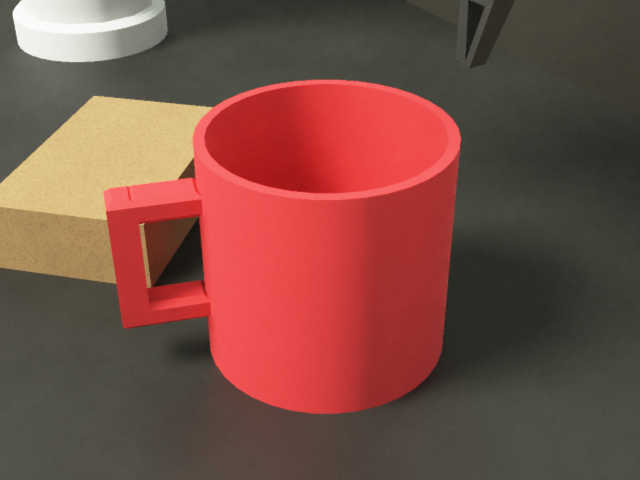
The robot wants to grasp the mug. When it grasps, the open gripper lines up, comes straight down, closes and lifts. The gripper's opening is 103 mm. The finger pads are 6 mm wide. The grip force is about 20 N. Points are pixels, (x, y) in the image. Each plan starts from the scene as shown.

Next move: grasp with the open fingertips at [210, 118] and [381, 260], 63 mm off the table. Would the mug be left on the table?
No.

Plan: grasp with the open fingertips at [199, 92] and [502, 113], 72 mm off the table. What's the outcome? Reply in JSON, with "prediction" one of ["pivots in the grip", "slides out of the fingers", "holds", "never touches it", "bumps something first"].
{"prediction": "slides out of the fingers"}

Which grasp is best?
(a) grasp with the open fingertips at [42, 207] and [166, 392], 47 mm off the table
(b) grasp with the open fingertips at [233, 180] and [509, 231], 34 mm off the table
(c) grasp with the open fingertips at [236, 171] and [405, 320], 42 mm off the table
(c)

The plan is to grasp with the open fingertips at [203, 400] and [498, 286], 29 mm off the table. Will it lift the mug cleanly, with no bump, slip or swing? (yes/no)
no

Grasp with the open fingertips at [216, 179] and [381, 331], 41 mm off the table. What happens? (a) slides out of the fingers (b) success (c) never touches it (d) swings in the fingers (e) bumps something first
b

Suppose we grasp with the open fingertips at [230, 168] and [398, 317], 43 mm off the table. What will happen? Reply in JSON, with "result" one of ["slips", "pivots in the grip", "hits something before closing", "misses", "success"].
{"result": "success"}
